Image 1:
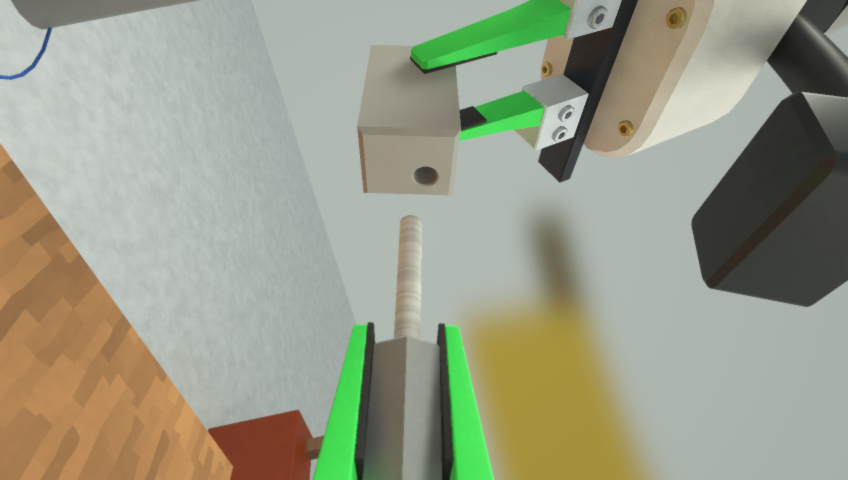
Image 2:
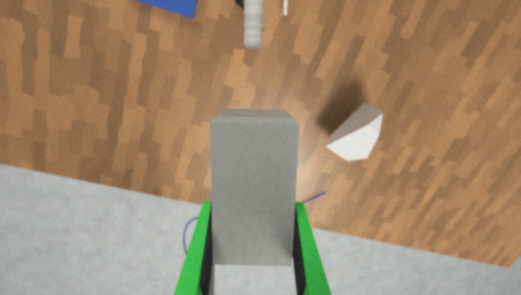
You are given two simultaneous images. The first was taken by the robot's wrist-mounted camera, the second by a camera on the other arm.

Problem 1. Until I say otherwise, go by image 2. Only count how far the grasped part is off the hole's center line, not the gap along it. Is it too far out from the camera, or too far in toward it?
Too far out from the camera, 2.9 mm.

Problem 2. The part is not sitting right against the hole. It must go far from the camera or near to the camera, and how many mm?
Near to the camera, by 2.9 mm.

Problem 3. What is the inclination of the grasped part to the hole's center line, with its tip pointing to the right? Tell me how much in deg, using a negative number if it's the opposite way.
0
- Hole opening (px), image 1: (425, 176)
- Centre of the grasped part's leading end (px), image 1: (410, 221)
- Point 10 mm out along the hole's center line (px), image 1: (425, 207)
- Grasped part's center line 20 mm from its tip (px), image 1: (408, 305)
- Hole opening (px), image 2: (243, 114)
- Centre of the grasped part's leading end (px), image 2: (253, 47)
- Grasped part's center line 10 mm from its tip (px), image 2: (253, 2)
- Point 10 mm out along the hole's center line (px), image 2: (243, 71)
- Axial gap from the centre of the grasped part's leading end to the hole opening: 15.9 mm
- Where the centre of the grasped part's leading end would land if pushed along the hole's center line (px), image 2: (252, 112)
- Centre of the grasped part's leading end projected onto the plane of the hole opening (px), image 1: (412, 169)
